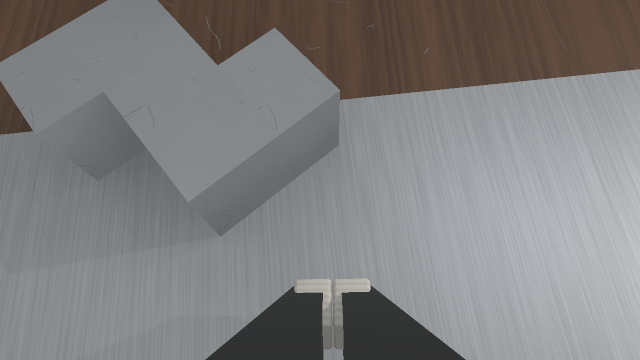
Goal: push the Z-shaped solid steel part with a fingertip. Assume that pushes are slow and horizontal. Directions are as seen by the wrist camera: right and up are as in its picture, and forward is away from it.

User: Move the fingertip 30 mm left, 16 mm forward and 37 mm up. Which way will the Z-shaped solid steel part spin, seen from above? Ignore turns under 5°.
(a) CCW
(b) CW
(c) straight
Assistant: c

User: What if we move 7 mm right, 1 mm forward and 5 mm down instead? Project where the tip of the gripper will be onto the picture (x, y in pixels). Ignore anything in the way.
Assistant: [358, 307]

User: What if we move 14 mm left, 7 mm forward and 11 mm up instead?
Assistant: [281, 243]
